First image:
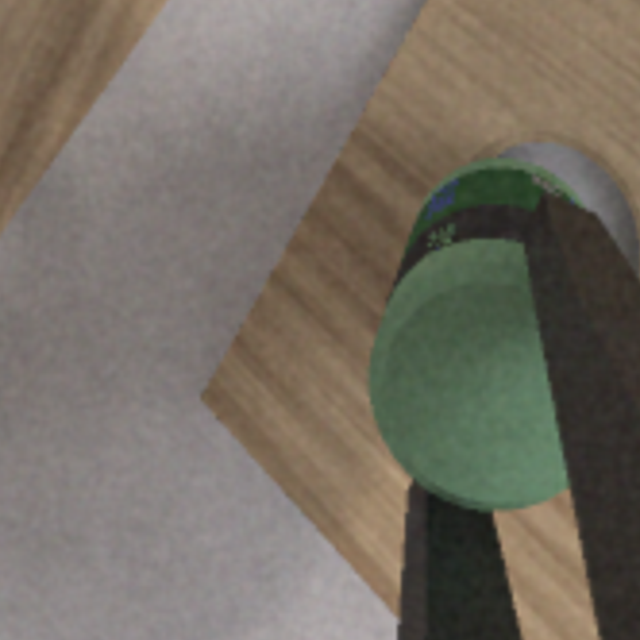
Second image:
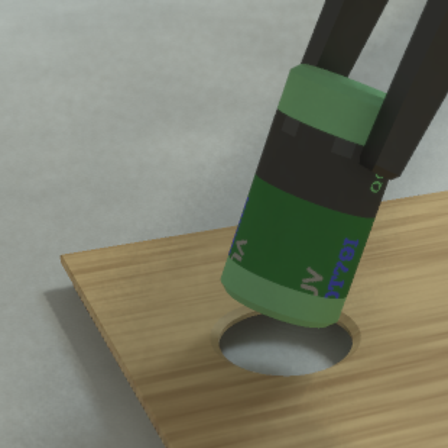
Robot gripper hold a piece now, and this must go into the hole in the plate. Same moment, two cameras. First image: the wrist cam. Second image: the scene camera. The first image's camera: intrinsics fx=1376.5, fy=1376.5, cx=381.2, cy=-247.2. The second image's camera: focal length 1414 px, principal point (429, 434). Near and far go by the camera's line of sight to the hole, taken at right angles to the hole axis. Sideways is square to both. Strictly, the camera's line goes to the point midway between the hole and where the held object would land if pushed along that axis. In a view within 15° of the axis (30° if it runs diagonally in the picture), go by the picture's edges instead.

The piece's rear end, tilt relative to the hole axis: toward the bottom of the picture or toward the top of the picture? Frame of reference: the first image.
Down
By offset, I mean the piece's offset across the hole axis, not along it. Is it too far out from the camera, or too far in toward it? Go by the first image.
Too far out from the camera, 2 mm.
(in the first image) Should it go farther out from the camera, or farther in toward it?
Farther in toward the camera, 2 mm.
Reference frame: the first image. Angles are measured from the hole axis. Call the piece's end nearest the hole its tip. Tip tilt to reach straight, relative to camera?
20° toward the camera.
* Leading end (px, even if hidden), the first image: (504, 249)
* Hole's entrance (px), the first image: (542, 245)
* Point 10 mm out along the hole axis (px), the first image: (516, 255)
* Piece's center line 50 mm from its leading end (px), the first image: (491, 373)
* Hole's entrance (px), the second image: (285, 335)
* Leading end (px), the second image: (277, 306)
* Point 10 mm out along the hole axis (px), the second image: (285, 300)
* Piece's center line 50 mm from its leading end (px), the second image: (345, 107)
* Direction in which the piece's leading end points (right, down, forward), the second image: [-0.35, 0.90, 0.27]
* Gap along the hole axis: 9 mm
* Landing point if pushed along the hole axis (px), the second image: (277, 339)
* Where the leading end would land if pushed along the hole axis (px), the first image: (528, 240)
